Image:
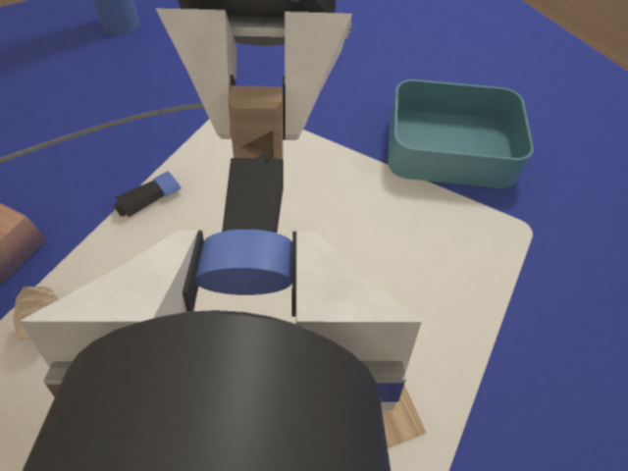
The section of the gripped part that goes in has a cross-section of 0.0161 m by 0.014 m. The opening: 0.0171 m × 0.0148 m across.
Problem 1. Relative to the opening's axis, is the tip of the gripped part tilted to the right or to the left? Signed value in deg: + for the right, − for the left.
1
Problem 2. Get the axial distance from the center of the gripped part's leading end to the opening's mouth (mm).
13.4
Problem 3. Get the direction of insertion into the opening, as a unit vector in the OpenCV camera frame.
[-0.04, -0.65, 0.76]
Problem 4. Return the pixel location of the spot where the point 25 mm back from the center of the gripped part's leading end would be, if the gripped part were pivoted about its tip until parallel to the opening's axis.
(255, 200)
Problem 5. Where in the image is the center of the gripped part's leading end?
(258, 165)
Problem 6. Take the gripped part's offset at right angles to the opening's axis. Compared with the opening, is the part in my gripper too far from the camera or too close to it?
It's too far from the camera.
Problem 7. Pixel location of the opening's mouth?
(262, 147)
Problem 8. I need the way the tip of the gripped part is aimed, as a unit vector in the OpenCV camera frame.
[-0.02, -0.66, 0.75]
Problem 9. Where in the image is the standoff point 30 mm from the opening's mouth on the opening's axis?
(258, 185)
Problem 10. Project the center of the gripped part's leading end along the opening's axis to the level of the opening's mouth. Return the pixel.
(260, 149)
